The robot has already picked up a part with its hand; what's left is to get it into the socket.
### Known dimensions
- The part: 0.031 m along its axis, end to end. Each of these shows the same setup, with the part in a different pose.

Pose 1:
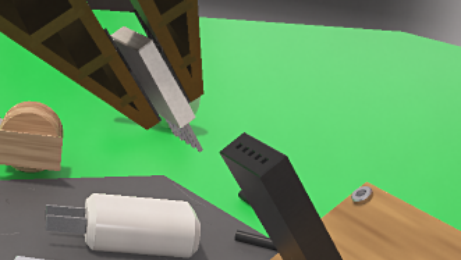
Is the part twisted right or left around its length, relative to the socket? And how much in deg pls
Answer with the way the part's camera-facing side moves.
0°
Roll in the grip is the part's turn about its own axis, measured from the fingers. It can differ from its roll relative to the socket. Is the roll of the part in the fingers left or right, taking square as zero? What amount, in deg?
Right, 12°
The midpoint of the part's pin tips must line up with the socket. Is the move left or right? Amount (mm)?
Right, 12.5 mm
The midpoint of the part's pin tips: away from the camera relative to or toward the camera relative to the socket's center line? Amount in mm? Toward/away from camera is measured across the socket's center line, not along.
Toward, 7.3 mm
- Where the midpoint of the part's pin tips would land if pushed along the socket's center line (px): [217, 190]

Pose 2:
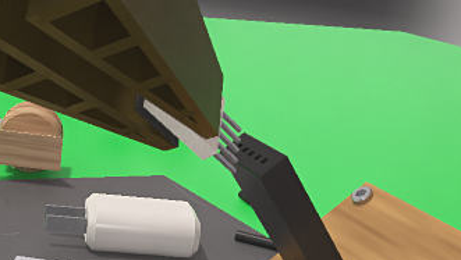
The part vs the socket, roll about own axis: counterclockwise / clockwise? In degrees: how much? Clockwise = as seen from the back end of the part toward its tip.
Clockwise, 43°
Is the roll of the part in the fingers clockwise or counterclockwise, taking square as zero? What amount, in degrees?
Counterclockwise, 3°
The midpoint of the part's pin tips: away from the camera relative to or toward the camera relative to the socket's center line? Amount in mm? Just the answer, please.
Toward, 9.8 mm
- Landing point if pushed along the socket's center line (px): [251, 175]

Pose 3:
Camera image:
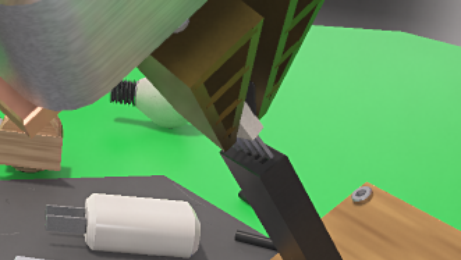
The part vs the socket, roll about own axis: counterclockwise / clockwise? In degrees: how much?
Counterclockwise, 12°
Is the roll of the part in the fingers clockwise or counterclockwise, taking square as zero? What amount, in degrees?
Counterclockwise, 6°
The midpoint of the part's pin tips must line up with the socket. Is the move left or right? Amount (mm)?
Left, 0.7 mm
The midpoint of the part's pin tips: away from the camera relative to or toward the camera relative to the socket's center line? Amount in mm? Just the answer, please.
Toward, 2.2 mm
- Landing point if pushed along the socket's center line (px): [255, 155]

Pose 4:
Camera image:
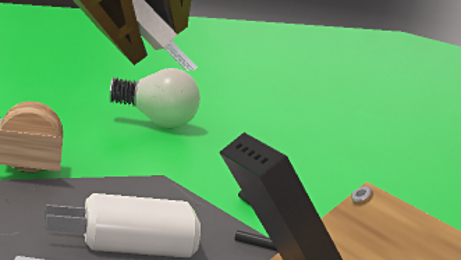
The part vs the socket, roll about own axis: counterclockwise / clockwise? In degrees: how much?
Clockwise, 5°
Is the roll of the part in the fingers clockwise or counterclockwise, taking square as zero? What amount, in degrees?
Clockwise, 8°
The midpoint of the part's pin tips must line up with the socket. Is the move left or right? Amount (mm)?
Right, 2.6 mm
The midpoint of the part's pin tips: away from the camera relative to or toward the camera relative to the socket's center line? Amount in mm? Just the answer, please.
Away, 4.8 mm
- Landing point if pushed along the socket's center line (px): [238, 150]

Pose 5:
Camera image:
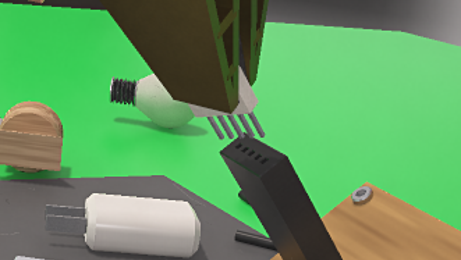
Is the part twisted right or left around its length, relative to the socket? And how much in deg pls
Right, 27°
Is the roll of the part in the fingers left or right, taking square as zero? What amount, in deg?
0°
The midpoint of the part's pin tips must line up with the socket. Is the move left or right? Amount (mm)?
0.0 mm
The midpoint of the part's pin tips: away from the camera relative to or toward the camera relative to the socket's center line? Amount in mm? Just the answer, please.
Away, 0.2 mm
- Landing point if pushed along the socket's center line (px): [250, 152]
